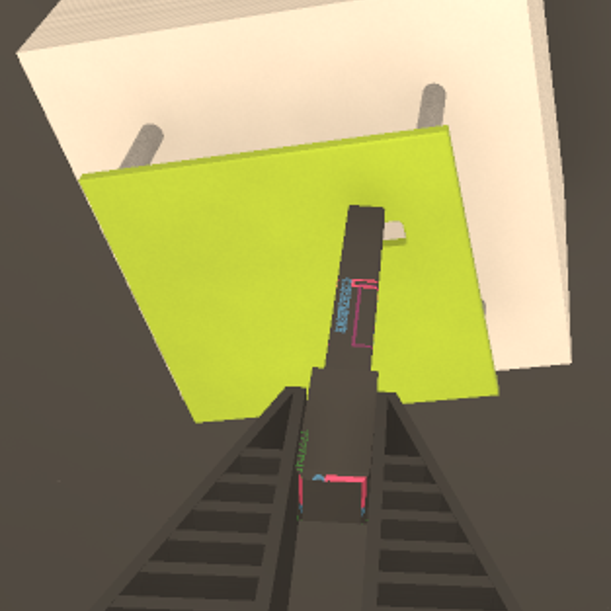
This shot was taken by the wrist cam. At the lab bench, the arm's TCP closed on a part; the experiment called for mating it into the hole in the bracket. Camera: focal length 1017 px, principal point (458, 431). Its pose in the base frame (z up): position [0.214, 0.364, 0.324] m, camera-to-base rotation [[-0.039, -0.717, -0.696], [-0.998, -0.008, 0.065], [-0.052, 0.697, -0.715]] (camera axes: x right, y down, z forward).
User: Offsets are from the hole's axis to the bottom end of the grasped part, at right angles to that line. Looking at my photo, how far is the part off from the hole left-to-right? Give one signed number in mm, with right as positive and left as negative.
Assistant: -4.3 mm
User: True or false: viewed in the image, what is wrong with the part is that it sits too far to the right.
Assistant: False
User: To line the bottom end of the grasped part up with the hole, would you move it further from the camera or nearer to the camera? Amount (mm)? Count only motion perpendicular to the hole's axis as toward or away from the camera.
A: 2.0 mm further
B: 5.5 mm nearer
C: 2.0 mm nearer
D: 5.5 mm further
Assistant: D
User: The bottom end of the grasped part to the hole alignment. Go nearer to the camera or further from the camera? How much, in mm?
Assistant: 5.5 mm further
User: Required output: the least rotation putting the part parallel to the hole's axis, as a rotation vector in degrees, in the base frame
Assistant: [-4, -3, 0]
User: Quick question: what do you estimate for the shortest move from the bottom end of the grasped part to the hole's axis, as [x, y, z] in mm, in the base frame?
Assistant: [-6.4, -2.8, 0.0]
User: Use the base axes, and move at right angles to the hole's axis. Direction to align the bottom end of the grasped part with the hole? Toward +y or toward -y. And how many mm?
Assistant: 2.8 mm -y
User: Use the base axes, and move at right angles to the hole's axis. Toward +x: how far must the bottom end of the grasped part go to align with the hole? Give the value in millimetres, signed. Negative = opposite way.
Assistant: -6.4
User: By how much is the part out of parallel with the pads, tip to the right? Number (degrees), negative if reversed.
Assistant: 1
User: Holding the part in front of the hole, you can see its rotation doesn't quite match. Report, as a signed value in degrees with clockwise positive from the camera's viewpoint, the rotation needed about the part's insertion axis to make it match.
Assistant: -15 degrees
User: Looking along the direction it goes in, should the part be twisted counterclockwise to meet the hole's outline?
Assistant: Yes.
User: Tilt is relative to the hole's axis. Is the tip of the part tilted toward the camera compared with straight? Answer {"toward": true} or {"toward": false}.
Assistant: {"toward": false}
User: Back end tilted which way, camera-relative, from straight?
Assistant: Toward the camera.
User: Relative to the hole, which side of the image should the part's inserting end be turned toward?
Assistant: Right
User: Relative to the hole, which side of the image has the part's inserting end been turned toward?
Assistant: Left
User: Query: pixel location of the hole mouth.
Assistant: (385, 235)
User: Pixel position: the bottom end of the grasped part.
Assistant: (366, 215)
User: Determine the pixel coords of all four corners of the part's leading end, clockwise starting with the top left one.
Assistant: (350, 205), (382, 208), (382, 226), (350, 223)
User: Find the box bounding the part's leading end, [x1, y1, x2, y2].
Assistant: [350, 205, 382, 226]
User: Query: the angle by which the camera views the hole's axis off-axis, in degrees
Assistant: 34
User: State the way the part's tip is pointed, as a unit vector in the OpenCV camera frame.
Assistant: [-0.01, -0.66, 0.75]
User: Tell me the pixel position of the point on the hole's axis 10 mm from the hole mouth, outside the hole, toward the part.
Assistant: (379, 264)
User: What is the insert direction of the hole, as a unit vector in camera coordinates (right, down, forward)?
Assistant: [0.05, -0.70, 0.72]
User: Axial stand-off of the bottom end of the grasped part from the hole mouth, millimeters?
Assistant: 2.8 mm
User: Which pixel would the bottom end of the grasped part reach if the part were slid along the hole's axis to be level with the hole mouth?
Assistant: (368, 208)
